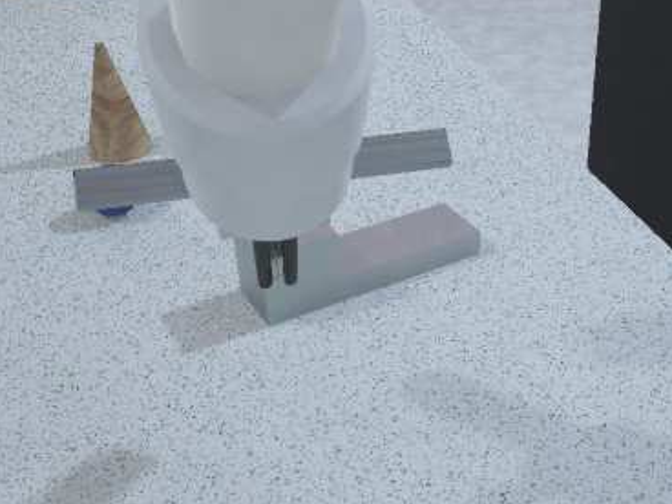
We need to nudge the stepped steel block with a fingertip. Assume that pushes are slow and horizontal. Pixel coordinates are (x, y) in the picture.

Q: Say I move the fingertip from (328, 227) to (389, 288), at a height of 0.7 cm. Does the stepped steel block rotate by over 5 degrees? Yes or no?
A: Yes
